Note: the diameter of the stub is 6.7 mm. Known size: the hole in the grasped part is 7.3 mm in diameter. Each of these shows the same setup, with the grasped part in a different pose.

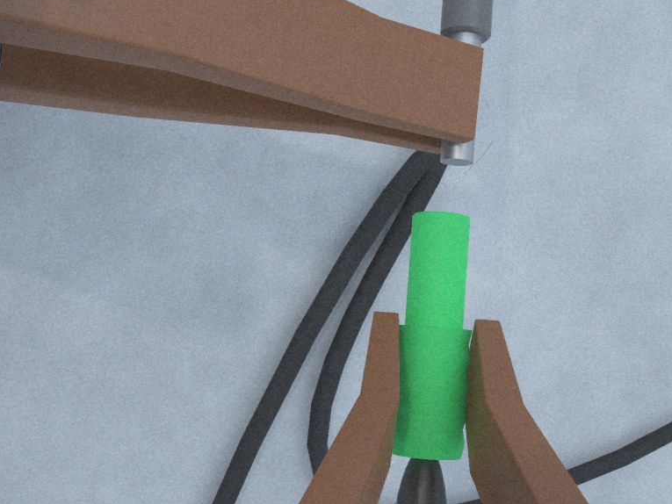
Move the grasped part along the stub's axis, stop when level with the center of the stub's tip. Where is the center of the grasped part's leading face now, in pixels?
(445, 157)

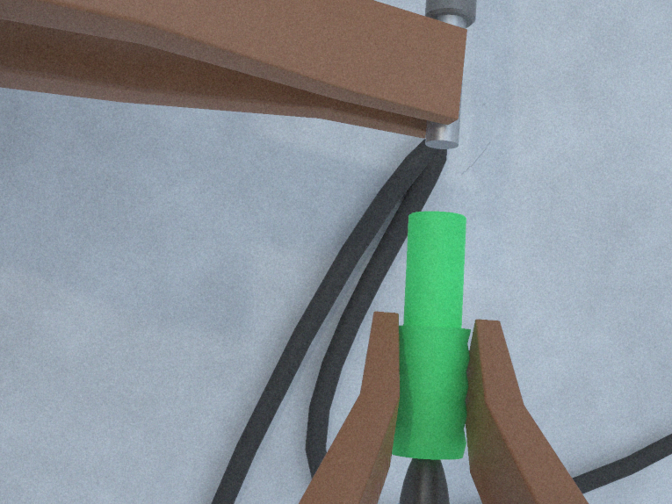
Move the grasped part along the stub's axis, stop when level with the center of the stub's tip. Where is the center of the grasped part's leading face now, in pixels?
(442, 142)

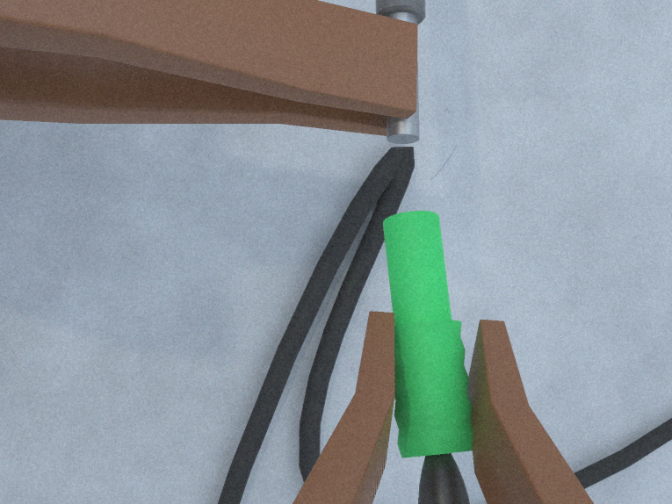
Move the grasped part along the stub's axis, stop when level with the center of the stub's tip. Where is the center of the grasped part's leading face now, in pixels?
(409, 139)

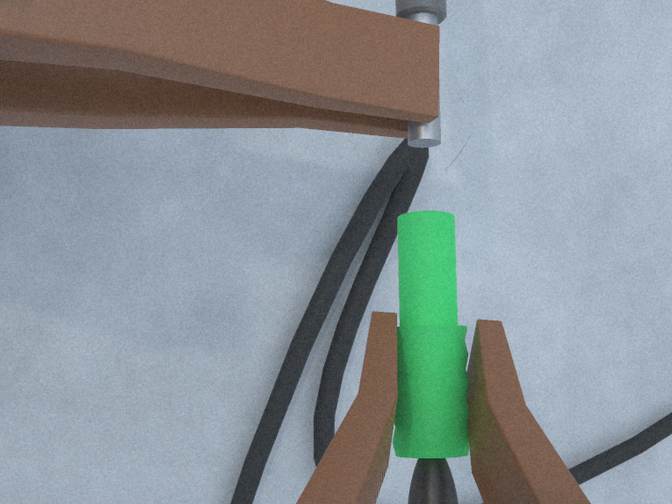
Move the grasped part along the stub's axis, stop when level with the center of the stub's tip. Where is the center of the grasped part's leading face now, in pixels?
(424, 143)

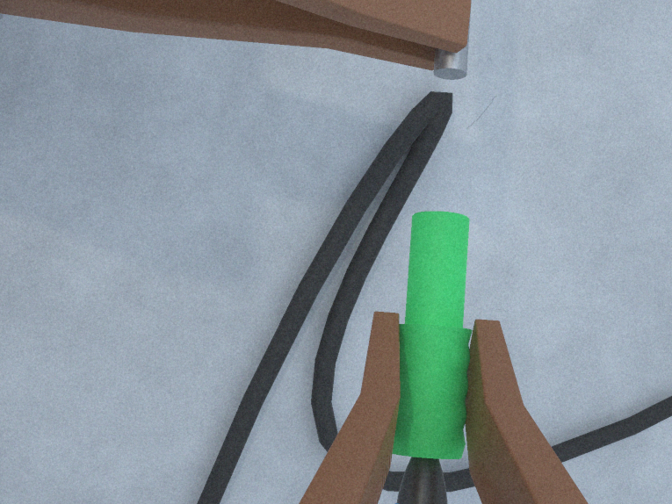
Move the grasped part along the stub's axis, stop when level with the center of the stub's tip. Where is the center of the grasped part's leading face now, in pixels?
(450, 74)

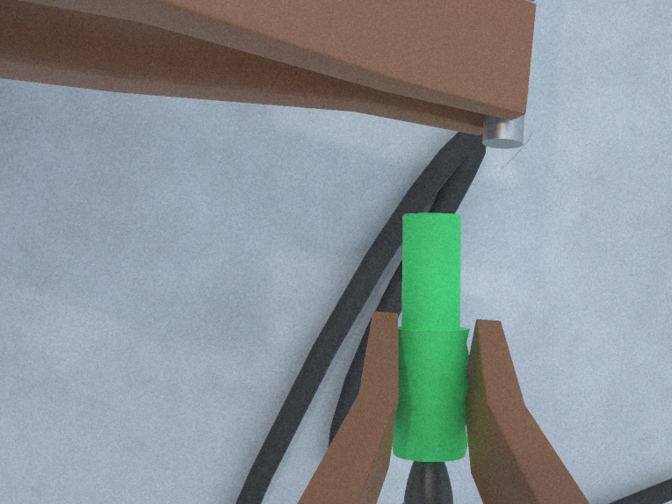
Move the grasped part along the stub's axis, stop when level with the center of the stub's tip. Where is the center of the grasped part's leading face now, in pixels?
(435, 172)

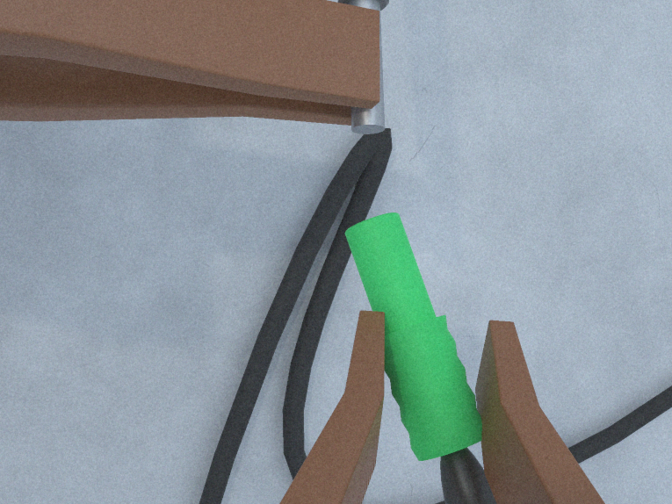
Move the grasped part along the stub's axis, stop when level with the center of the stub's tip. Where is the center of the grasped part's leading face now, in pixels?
(368, 131)
